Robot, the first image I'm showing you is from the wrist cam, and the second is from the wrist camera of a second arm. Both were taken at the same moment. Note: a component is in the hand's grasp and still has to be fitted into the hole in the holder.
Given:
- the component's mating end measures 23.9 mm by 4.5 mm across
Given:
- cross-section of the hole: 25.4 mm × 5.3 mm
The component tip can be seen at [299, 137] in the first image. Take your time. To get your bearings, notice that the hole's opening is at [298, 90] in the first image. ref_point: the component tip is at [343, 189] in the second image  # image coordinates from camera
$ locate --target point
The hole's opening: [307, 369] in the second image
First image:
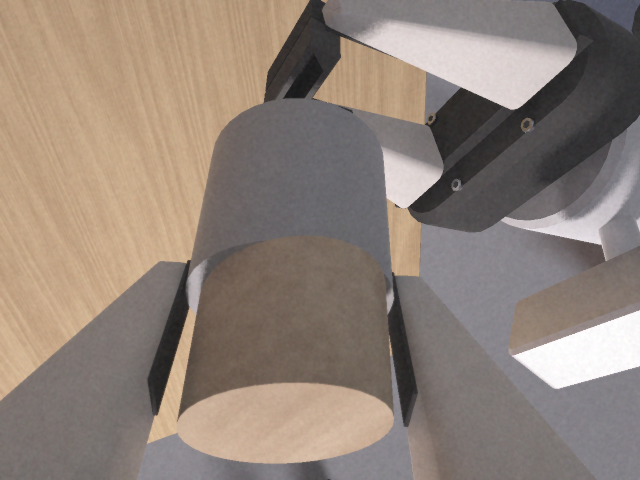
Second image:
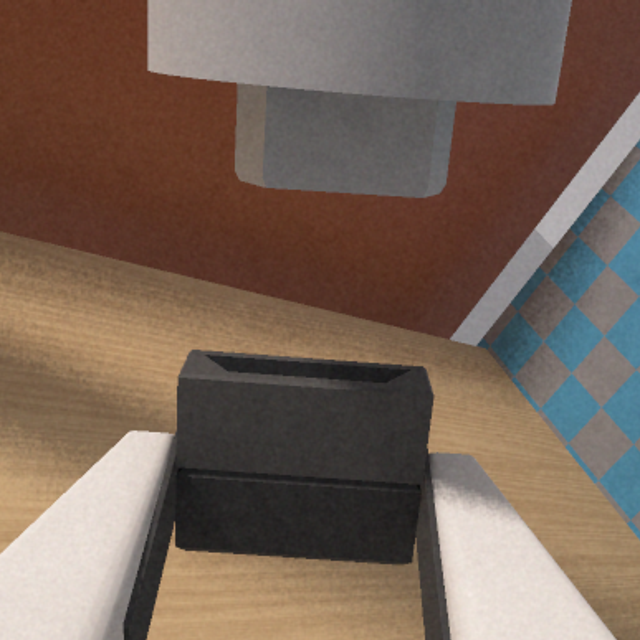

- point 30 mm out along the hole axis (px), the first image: [293, 168]
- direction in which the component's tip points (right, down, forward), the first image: [0.02, -0.80, 0.59]
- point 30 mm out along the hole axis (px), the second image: [326, 105]
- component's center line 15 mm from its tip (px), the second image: [355, 43]
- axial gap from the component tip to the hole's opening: 21.4 mm
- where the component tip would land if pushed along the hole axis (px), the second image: [328, 371]
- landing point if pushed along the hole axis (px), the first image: [303, 84]

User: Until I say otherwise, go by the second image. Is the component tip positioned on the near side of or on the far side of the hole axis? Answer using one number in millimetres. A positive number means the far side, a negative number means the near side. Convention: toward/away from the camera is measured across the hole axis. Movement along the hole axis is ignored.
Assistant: 0.0

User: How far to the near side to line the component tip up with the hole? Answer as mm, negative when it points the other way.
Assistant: 0.0

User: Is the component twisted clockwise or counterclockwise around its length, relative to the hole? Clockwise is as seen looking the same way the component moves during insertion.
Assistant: counterclockwise

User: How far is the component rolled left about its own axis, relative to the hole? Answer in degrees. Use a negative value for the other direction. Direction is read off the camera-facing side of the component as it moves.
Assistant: -5

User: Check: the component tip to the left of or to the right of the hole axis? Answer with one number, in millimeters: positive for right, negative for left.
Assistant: +2.4

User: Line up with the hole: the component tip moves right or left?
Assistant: left
